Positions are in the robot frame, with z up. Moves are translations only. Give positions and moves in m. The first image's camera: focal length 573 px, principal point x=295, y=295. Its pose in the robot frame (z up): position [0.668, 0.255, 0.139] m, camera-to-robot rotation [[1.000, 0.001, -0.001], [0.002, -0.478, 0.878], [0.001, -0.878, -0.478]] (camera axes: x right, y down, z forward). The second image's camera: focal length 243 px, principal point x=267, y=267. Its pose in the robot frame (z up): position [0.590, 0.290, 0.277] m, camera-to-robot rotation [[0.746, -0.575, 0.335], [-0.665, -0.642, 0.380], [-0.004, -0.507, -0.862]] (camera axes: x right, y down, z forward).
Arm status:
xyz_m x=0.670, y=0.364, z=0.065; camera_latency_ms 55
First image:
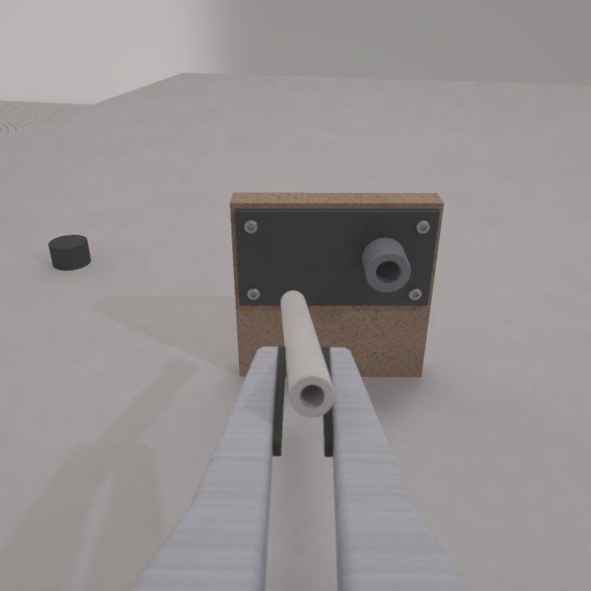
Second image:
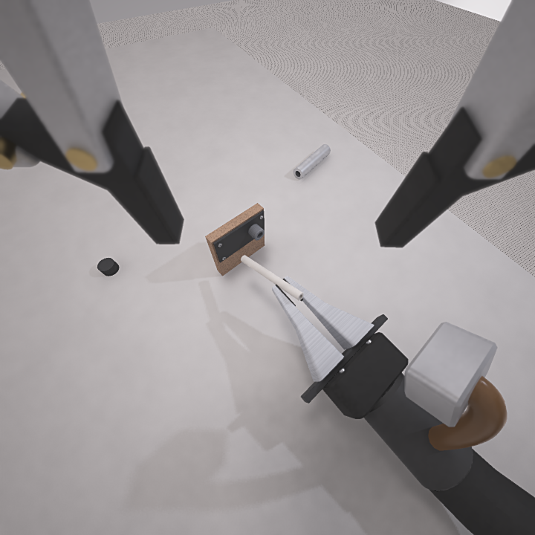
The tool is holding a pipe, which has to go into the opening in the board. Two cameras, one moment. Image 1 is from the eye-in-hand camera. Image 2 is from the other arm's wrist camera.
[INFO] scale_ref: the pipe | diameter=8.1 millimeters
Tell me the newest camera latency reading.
55 ms
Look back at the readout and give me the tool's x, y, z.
x=0.670, y=0.364, z=0.065
